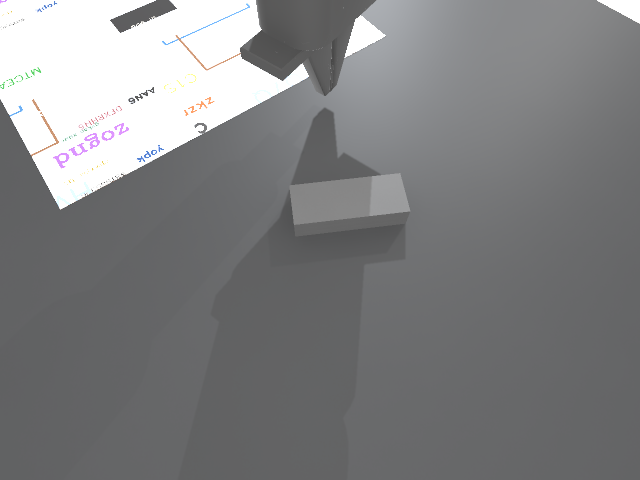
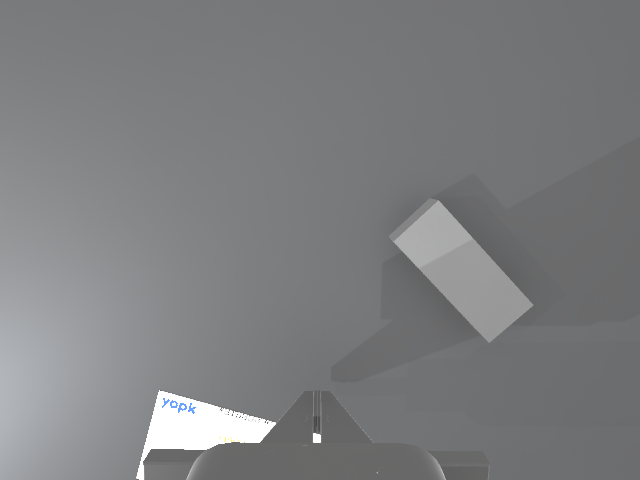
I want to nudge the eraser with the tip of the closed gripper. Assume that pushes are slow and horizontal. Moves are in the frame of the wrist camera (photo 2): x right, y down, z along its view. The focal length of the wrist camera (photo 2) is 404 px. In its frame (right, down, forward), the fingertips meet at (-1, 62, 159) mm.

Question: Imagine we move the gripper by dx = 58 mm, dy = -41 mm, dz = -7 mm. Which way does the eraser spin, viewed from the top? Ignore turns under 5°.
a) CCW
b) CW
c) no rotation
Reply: a

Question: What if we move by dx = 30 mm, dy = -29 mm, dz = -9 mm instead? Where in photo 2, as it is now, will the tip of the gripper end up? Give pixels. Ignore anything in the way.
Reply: (398, 330)

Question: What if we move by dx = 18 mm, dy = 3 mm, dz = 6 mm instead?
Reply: (362, 400)
